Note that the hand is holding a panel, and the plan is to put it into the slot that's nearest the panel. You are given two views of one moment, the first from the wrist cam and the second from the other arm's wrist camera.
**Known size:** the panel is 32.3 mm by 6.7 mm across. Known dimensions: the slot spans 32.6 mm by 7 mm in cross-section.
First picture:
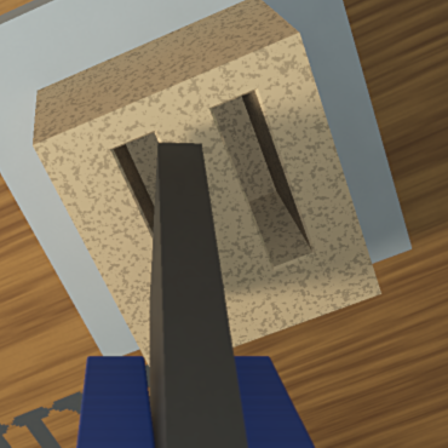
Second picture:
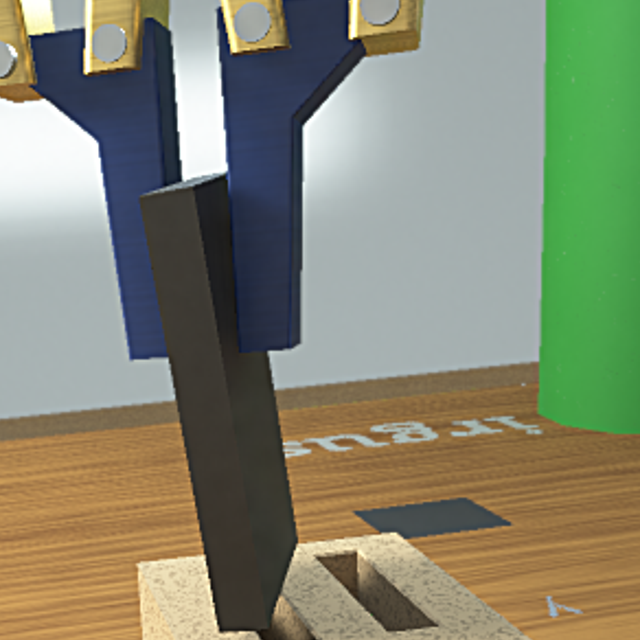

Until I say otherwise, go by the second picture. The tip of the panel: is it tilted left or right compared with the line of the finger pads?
right

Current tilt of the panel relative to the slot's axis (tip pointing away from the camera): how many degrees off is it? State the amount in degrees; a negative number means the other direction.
1.1

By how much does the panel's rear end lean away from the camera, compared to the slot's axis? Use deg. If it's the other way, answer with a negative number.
-1.1

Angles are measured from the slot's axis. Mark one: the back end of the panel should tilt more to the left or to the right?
right

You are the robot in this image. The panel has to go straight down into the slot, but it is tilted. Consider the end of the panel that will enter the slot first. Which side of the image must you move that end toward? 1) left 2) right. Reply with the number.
1

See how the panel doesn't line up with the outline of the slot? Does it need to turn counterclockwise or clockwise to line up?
counterclockwise

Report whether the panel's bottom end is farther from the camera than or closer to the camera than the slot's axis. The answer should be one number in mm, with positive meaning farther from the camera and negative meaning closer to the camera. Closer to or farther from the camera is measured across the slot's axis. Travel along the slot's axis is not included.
0
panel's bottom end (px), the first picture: [173, 230]
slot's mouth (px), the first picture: [170, 222]
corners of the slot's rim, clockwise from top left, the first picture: [113, 150], [154, 133], [222, 287], [184, 301]
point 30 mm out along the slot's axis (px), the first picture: [204, 343]
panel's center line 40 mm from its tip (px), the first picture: [185, 427]
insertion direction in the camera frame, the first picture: [-0.04, -0.43, 0.90]
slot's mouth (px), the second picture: [261, 600]
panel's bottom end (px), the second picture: [262, 584]
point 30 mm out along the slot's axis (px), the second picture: [253, 397]
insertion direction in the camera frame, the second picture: [0.07, 0.96, 0.28]
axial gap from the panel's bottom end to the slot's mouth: 3 mm
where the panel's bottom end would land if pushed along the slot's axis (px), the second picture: [262, 600]
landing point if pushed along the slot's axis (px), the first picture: [171, 222]
